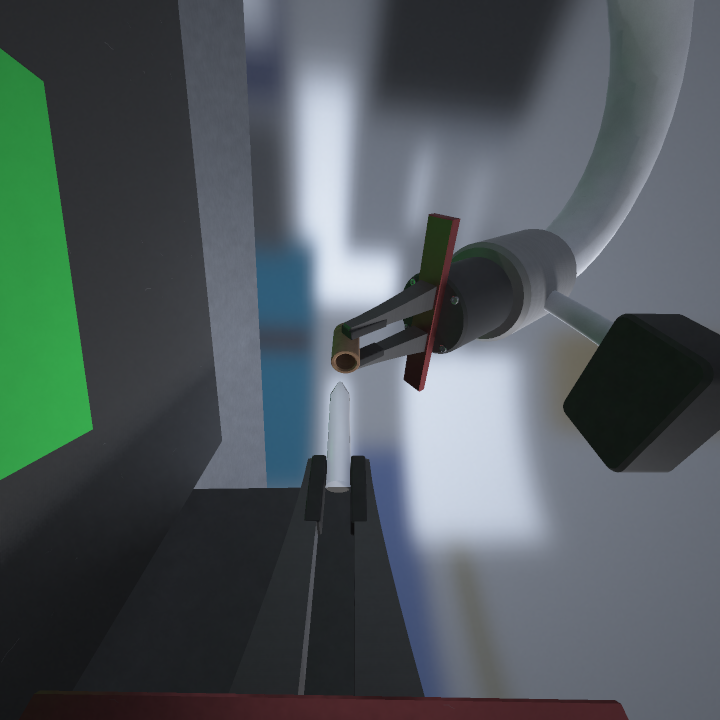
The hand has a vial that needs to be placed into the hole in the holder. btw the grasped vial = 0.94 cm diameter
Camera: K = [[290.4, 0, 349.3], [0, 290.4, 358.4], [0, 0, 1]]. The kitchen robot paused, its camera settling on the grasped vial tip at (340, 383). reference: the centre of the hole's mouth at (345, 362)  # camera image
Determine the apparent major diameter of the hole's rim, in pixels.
20 px
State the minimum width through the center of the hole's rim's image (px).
16 px
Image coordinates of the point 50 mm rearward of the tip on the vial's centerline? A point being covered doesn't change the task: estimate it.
(338, 480)
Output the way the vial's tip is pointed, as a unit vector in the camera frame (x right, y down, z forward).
[-0.01, -0.66, 0.75]
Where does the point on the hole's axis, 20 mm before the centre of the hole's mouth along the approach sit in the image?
(344, 389)
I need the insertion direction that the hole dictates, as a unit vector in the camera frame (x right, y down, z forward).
[0.01, -0.60, 0.80]
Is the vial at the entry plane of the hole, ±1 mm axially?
no
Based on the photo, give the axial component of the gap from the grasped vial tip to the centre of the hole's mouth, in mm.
9 mm
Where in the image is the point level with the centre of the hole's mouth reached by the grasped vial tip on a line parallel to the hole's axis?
(340, 371)
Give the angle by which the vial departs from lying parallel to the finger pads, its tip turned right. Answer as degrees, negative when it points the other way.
-1
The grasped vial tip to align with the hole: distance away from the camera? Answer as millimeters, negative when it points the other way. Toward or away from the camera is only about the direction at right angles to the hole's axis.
-6
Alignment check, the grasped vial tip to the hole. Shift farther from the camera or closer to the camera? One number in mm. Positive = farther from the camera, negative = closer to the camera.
-6
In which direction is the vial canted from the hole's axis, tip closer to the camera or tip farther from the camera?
closer
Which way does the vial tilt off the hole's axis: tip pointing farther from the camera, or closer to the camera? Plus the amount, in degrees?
closer, 4°
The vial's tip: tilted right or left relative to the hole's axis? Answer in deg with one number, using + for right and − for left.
-1
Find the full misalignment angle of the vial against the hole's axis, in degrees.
4°
